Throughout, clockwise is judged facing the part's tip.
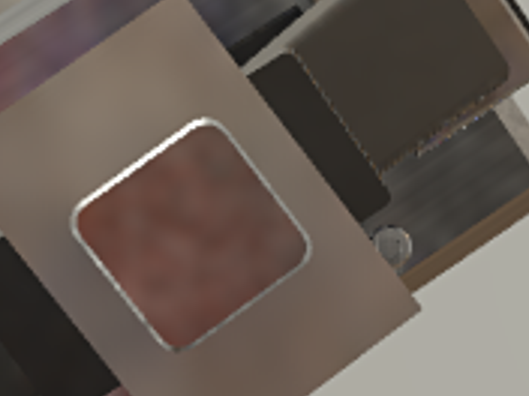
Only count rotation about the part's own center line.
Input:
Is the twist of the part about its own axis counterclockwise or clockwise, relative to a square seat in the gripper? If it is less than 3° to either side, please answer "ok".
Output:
ok
